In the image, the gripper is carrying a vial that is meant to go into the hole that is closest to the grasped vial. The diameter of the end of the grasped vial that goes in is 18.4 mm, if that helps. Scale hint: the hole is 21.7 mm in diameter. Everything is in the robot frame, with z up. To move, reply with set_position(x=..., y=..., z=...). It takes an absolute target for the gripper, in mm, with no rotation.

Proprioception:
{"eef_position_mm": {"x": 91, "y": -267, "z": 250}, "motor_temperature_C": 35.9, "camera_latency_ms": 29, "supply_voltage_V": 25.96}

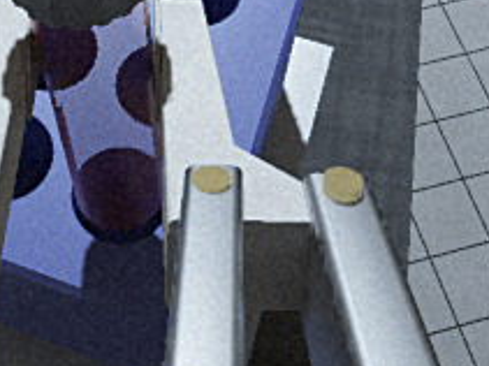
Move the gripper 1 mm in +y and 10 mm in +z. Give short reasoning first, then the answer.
Now at {"x": 91, "y": -267, "z": 250}
Move by {"x": 0, "y": 1, "z": 10}
x: 91 + 0 = 91
y: -267 + 1 = -266
z: 250 + 10 = 260
Answer: set_position(x=91, y=-266, z=260)
